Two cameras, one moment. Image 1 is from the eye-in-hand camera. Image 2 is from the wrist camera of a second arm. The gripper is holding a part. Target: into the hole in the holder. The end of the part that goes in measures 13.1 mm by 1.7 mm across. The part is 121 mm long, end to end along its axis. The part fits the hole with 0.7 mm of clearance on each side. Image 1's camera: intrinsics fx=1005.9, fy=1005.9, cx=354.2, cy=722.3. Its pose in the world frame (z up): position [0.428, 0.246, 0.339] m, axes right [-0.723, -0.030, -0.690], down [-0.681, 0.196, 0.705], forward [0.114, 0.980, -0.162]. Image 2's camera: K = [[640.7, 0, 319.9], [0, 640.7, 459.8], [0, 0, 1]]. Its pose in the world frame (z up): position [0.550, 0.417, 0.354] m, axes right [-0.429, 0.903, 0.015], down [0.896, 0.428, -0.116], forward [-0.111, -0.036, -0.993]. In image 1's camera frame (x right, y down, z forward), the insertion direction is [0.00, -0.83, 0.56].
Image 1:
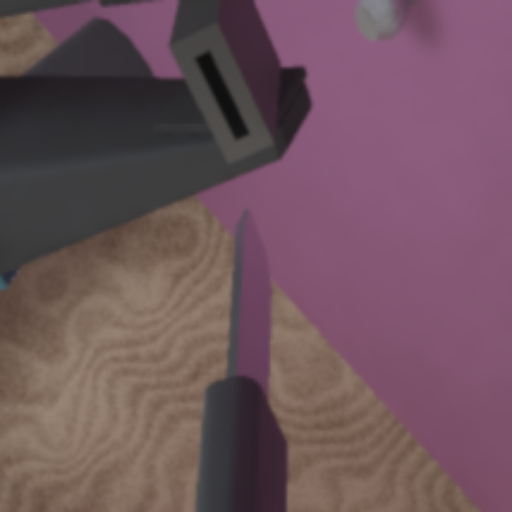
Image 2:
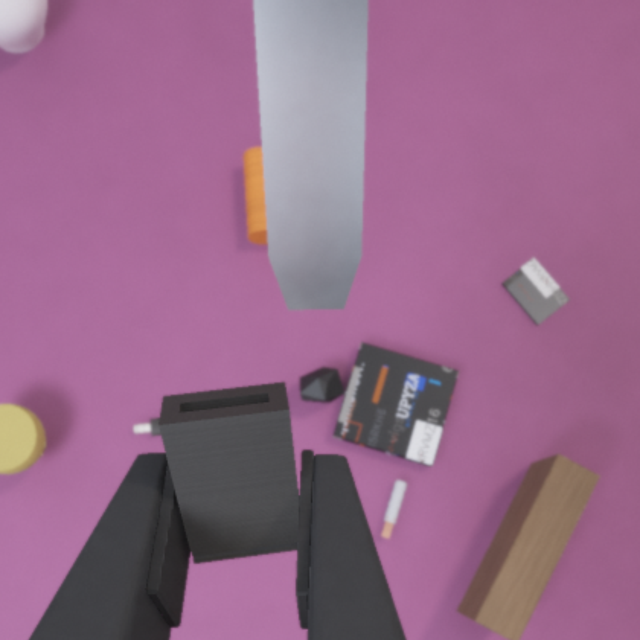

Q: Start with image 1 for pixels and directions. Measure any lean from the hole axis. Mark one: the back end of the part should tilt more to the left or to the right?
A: left
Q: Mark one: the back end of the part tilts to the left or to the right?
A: right
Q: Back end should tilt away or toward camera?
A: toward
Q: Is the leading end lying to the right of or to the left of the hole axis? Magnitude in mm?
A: Right, 8 mm
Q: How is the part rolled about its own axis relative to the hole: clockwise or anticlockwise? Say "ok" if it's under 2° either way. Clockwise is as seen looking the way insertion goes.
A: Clockwise
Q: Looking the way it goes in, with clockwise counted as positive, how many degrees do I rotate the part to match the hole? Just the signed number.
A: -7
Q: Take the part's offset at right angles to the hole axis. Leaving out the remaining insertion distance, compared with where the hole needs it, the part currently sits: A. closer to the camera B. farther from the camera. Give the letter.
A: B
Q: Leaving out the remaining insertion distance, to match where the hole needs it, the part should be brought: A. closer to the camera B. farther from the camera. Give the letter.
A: A
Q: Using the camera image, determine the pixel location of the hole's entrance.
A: [223, 97]
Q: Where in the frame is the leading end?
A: [255, 230]
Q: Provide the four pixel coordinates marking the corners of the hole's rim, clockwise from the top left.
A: [193, 58], [209, 50], [250, 134], [235, 141]
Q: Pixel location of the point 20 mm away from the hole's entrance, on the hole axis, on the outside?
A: [213, 157]
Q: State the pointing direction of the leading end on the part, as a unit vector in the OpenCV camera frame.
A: [-0.02, -0.86, 0.52]
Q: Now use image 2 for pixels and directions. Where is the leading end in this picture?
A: [316, 308]
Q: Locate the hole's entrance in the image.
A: [224, 402]
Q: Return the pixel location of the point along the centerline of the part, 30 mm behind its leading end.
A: [312, 74]
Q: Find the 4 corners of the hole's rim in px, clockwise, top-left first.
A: [180, 403], [268, 392], [269, 402], [179, 412]
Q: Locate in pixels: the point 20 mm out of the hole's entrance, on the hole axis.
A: [203, 283]
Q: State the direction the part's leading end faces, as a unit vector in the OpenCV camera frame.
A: [0.01, 0.81, 0.58]
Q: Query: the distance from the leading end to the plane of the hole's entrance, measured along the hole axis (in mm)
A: 15 mm
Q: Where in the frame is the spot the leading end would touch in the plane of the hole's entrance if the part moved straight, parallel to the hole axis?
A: [322, 394]
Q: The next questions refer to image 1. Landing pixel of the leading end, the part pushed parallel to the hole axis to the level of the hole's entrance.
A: [260, 185]
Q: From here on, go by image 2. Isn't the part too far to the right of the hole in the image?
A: Yes
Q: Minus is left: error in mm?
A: 16 mm
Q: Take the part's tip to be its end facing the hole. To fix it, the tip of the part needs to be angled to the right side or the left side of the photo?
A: It needs to be angled to the right side.
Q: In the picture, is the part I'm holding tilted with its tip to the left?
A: Yes
